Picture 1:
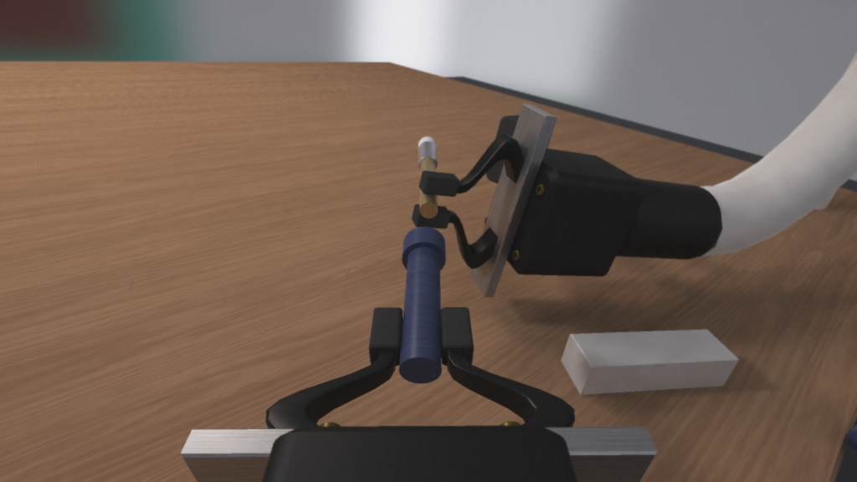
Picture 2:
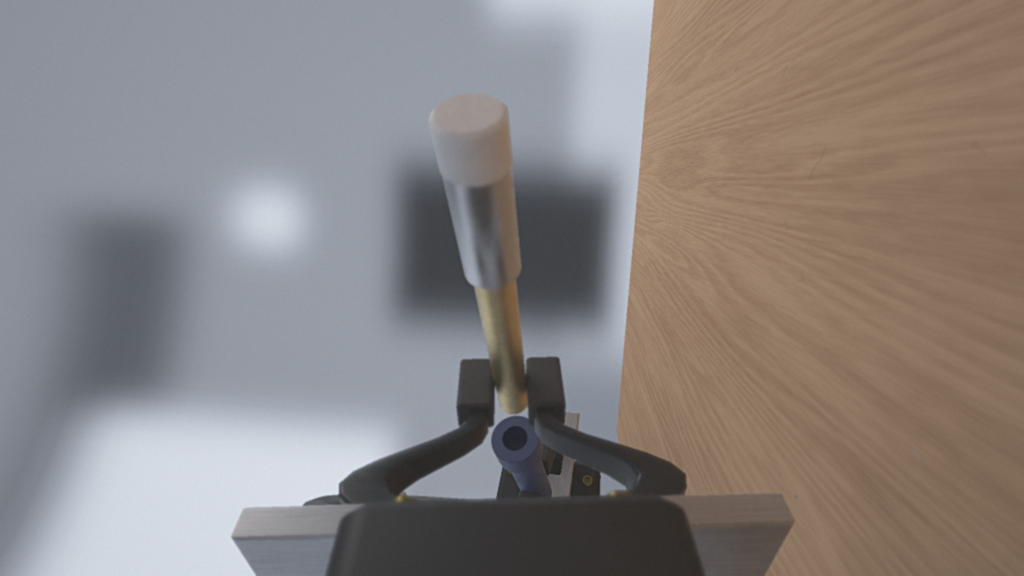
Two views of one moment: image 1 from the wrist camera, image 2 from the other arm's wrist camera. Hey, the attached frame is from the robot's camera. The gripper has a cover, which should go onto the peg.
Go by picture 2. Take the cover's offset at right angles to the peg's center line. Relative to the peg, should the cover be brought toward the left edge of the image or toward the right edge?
It should be brought toward the right edge.

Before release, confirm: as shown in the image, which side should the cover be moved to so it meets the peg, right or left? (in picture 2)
Right

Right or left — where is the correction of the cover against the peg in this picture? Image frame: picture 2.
Right

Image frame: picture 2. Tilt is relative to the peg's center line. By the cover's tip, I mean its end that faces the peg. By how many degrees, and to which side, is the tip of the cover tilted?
5° to the left

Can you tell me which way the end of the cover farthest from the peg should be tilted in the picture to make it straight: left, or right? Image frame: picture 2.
Left

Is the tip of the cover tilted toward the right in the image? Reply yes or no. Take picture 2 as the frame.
no

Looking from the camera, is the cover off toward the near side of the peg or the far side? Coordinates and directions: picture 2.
Far side

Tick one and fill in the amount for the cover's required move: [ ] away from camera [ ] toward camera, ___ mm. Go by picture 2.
Toward camera, 3 mm
